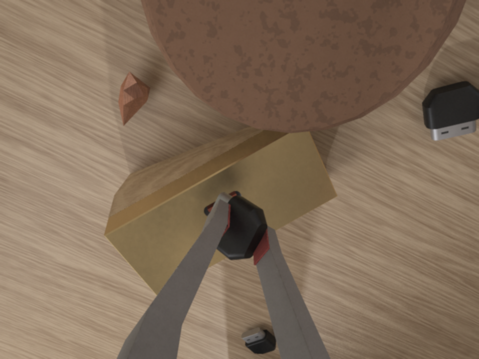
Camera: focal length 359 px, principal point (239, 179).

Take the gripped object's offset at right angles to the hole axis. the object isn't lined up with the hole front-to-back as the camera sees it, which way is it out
forward, toward the camera
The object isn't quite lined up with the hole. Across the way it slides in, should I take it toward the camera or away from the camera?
away
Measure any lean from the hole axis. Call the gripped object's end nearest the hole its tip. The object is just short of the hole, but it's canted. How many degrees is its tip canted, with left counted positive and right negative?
+30°
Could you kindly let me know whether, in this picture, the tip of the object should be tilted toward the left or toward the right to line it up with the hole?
The tip should be tilted toward the right.
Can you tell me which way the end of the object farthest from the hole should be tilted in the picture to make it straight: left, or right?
Left
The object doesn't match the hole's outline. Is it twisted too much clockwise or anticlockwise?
anticlockwise
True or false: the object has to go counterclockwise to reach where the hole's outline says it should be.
False.
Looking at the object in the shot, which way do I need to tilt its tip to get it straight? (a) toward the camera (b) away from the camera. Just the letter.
b
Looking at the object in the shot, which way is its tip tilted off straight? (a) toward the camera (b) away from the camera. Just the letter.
a
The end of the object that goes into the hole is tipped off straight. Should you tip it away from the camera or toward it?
away
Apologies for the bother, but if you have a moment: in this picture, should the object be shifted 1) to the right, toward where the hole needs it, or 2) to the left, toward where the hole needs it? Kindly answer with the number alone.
1
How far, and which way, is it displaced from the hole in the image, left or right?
5.2 mm left
